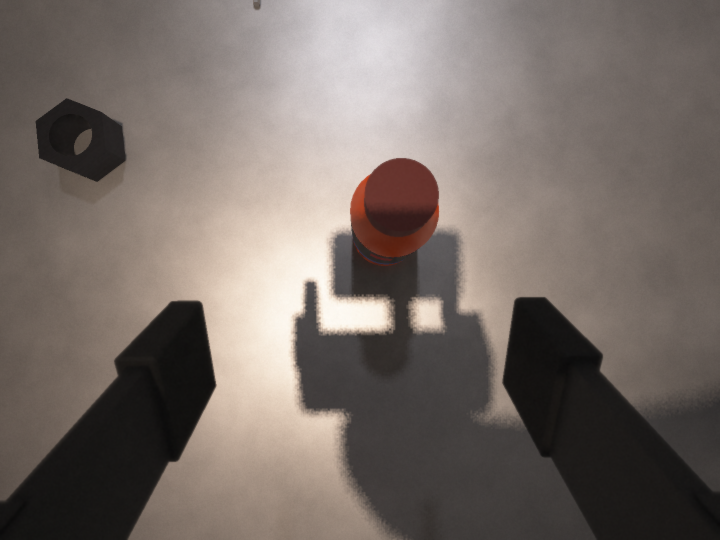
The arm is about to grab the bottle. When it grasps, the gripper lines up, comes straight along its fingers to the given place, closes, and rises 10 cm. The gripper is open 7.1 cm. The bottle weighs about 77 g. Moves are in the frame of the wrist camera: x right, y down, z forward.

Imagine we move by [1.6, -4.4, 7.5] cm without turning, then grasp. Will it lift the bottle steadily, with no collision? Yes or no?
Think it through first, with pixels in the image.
Open fingertips: [314, 210] and [481, 208]
Their height above the table: 8.0 cm
Way in: clear.
The fingers overlap it by 2.3 cm from their tips.
Width at the pads: 2.9 cm
Once gripped, the pads press on it about 30° from head-on.
Weight: about 77 g
Center of mass: [390, 221]
The pads can hold that.
Answer: Yes
